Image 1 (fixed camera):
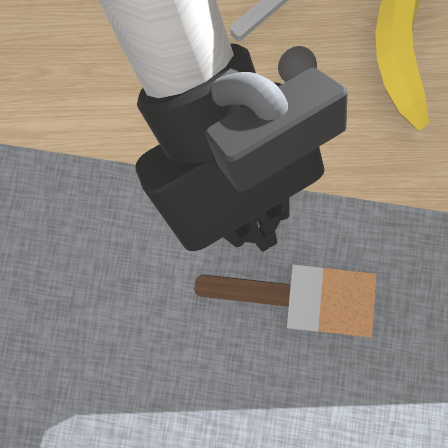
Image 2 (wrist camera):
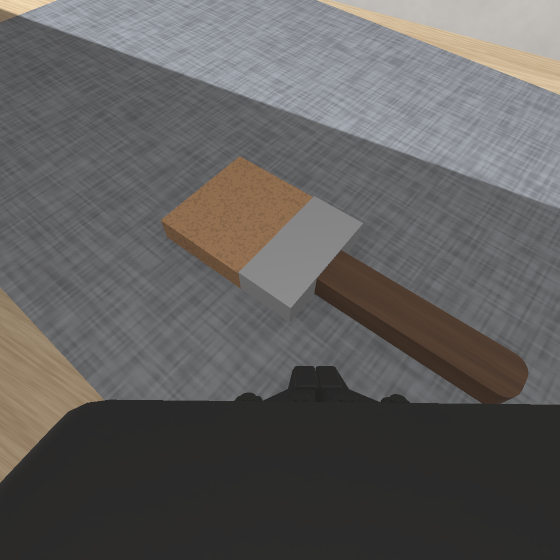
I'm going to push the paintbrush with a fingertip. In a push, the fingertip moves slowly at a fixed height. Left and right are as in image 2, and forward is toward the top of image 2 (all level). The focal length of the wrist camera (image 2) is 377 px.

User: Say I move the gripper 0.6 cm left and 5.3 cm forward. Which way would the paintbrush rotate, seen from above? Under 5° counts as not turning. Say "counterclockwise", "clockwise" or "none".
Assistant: clockwise

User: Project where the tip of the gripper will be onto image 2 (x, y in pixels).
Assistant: (294, 262)

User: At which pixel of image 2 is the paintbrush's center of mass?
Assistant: (308, 259)
